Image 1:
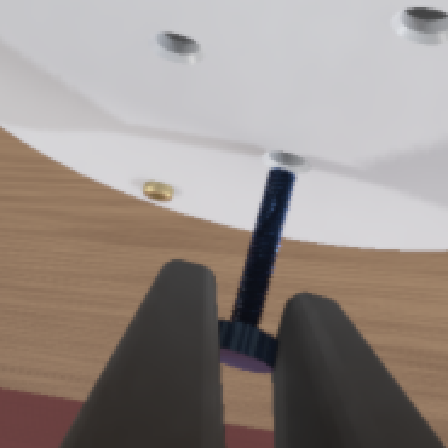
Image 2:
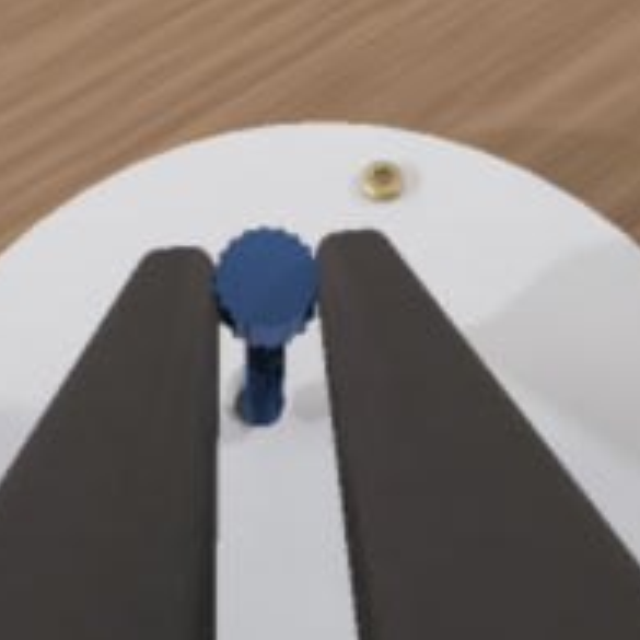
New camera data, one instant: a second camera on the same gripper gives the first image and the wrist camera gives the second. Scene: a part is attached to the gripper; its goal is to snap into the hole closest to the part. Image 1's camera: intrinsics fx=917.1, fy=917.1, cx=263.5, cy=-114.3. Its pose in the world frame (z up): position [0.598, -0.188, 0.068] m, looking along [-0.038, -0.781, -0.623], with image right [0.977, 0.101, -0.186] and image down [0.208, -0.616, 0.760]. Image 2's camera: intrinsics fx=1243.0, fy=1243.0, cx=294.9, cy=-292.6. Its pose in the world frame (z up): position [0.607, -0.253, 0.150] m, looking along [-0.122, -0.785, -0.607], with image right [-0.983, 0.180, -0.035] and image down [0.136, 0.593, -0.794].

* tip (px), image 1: [282, 173]
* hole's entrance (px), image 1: [286, 162]
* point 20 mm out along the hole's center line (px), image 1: [259, 313]
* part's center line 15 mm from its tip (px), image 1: [254, 286]
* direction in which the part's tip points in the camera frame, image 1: [0.25, -0.76, 0.60]
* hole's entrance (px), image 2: [258, 395]
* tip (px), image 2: [264, 406]
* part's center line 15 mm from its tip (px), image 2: [265, 327]
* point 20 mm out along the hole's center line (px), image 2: [247, 296]
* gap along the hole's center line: 2 mm
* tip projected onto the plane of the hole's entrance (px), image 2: [265, 417]
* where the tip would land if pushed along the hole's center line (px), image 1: [286, 156]
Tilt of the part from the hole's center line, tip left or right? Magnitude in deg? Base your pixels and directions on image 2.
left, 4°
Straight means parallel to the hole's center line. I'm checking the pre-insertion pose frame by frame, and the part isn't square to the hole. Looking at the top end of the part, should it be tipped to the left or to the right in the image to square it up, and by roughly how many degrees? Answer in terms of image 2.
To the left, about 4°
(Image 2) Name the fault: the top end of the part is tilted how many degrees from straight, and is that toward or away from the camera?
2 degrees away from the camera
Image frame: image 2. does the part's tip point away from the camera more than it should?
no
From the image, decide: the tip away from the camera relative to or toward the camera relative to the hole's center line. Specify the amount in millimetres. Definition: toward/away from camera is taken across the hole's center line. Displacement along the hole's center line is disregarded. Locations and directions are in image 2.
toward, 2 mm
